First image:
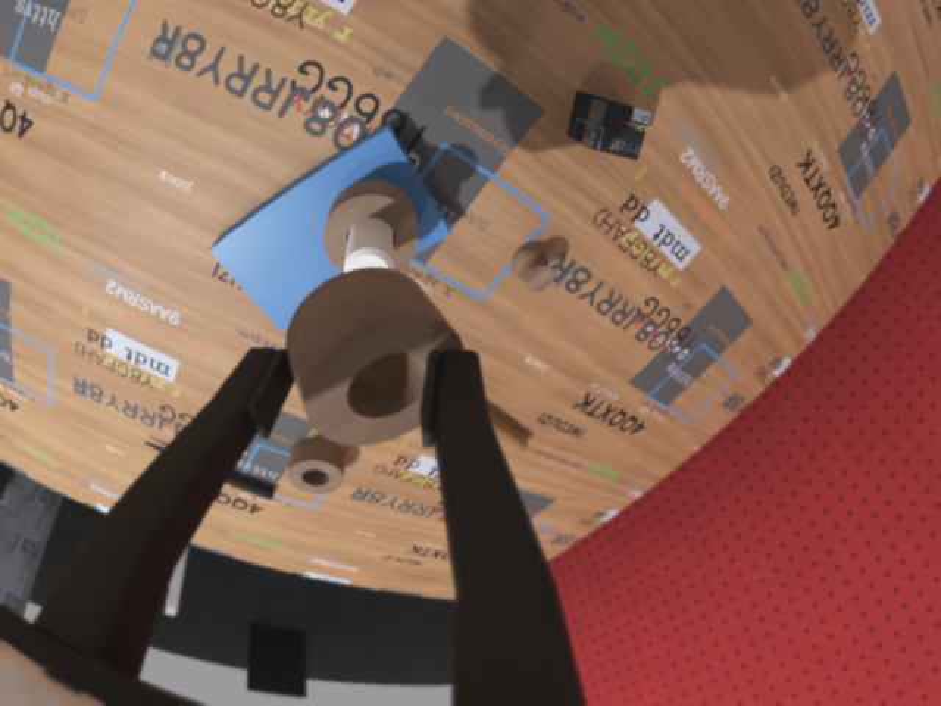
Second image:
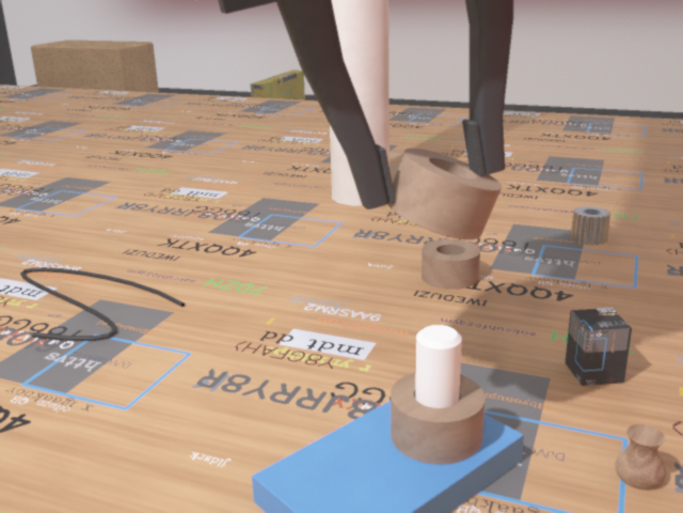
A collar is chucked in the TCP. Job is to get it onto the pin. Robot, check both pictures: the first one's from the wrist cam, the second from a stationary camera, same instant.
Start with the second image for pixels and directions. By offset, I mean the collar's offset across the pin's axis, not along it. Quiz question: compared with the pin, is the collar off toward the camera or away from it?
Away from it

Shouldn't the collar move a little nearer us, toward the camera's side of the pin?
Yes

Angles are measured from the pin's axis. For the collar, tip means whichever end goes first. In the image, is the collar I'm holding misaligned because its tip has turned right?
No

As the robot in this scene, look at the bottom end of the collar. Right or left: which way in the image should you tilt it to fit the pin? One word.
right

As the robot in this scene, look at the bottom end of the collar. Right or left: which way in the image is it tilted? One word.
left

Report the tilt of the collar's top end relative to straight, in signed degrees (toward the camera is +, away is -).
-3°

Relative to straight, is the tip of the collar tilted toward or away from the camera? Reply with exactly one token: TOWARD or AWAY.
TOWARD

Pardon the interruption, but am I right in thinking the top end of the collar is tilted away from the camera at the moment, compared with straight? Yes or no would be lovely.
Yes

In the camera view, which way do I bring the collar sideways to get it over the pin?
To the right

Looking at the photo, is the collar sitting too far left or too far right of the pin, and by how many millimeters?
Too far left, 3.5 mm

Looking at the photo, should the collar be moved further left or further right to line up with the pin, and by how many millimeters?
Further right, 3.5 mm
